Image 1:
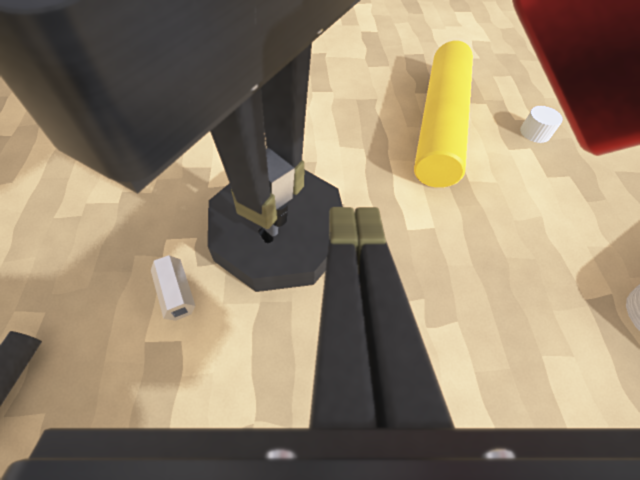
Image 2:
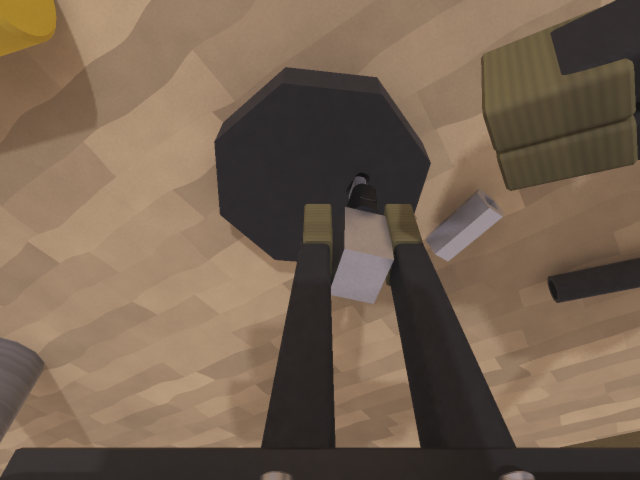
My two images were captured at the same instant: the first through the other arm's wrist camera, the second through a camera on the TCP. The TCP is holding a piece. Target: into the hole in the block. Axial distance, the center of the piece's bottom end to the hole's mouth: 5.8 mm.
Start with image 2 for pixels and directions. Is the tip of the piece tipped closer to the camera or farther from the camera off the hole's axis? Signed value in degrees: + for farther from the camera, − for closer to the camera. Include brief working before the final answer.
If it were straight, the piece would be seen about 34° from end-on
It's seen about 30° from end-on
Its tail end leans 34 - 30 = 4° closer to the camera, so its tip points farther from the camera
Answer: 4
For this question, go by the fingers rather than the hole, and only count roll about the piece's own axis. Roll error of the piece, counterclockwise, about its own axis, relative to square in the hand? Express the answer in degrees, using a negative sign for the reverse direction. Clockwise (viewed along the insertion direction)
-13
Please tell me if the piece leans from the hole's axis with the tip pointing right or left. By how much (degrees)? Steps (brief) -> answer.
Tip at (357, 188)
30 mm back along its center line: (358, 240)
If it were straight, that would be at (363, 245)
The difference has a component of 4.2 px left
At about 3.48 px/mm, that's 4.2 / 3.48 = 1.2 mm
Its tail end leans asin(1.2 / 30) = 2° that way, so its tip points right
Answer: 2° right
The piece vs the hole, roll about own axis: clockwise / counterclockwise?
counterclockwise
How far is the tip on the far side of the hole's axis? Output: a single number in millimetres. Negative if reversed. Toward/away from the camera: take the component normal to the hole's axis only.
-2.7
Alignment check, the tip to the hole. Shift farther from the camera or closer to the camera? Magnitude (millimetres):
2.7 mm farther
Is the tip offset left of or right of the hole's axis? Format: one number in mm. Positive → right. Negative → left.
-0.4
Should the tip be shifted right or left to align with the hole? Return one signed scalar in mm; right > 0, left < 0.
0.4
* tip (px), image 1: (270, 229)
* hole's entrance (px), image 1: (265, 234)
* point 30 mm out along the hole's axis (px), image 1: (260, 198)
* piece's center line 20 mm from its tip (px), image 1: (270, 204)
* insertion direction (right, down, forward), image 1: [-0.04, 0.55, 0.83]
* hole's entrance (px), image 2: (357, 185)
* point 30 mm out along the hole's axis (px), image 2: (364, 239)
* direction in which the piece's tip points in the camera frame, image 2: [0.06, -0.60, 0.80]
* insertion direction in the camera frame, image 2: [0.01, -0.65, 0.76]
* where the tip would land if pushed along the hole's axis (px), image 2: (356, 179)
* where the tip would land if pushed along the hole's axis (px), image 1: (270, 236)
